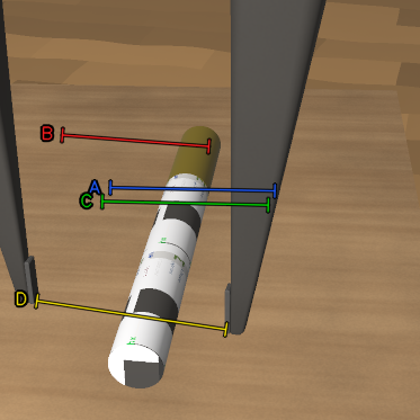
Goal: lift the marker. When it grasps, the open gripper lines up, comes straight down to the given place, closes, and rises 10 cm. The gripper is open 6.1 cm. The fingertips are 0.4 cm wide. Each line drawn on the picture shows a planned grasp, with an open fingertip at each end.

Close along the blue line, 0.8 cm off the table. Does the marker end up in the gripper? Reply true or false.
true
